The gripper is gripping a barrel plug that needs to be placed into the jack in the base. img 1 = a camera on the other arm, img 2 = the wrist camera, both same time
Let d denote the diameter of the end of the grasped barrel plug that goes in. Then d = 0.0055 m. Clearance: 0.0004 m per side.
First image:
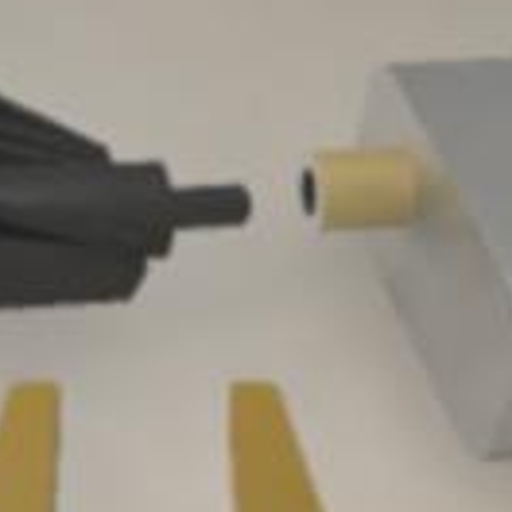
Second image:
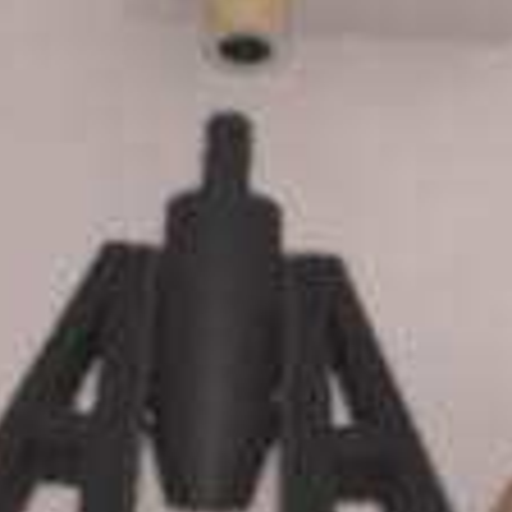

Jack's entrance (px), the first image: (309, 192)
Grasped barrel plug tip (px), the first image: (247, 204)
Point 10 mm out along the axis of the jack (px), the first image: (232, 196)
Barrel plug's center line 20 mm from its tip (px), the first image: (90, 214)
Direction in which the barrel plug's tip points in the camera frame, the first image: [0.96, -0.07, 0.25]
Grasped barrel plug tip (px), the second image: (229, 118)
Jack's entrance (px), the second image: (245, 49)
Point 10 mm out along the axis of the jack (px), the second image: (241, 130)
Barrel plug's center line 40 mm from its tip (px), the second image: (208, 491)
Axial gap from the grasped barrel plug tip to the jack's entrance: 0.0073 m
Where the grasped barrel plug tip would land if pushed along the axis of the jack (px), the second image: (232, 61)
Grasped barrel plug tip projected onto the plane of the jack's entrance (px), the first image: (303, 201)
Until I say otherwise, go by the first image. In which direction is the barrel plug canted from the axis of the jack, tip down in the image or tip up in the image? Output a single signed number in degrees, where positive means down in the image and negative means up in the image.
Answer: 0.0
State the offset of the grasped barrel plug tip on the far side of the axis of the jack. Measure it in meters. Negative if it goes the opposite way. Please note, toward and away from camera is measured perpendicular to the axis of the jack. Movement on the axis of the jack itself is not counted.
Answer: 0.0025
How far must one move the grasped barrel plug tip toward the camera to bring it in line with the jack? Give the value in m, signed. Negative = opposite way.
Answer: 0.0025
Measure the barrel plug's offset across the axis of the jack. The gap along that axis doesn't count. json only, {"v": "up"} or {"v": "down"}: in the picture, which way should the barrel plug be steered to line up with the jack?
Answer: {"v": "up"}
